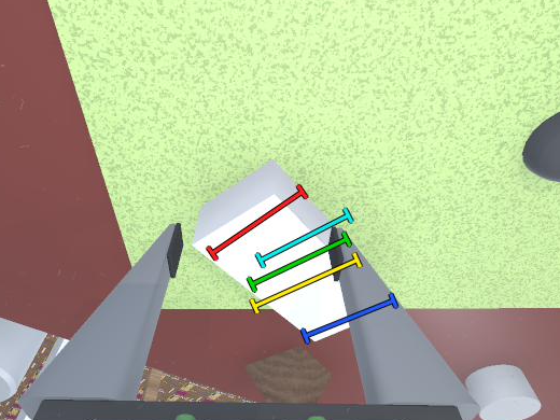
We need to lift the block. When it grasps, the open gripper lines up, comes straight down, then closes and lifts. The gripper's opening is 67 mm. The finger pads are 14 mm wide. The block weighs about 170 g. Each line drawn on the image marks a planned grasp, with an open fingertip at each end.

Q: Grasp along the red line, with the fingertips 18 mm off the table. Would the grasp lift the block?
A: Yes.
